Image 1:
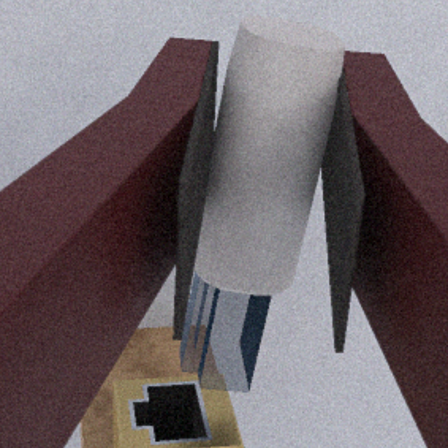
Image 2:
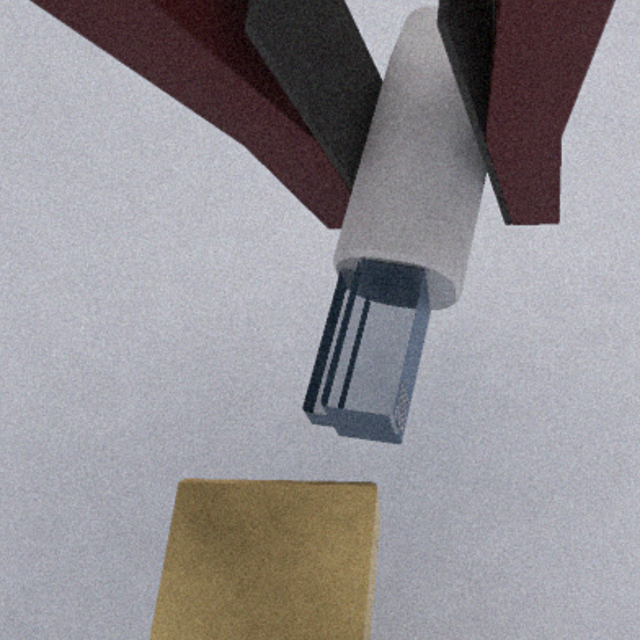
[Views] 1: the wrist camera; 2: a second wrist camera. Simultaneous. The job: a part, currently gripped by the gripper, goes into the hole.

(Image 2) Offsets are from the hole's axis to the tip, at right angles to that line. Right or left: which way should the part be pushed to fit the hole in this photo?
It should be pushed to the left.
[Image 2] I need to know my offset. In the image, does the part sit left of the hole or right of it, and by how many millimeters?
Right of it, 6 mm
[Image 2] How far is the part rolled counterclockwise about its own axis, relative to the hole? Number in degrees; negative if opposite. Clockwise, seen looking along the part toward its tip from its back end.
-4
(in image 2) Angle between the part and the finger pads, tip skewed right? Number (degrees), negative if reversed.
-7
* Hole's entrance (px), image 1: [175, 411]
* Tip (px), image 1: [220, 365]
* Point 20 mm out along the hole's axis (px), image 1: [180, 283]
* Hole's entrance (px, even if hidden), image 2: [290, 498]
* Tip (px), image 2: [362, 426]
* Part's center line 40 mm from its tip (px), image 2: [444, 89]
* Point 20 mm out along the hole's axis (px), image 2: [316, 296]
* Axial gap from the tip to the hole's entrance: 0.007 m
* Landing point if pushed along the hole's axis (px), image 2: [355, 499]
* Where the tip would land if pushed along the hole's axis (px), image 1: [217, 407]
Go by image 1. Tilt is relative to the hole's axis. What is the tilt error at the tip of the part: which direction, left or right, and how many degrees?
Left, 8°
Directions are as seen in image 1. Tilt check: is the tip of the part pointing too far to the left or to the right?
left
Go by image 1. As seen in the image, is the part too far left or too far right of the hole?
Too far right
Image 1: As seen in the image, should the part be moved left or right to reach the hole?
Left
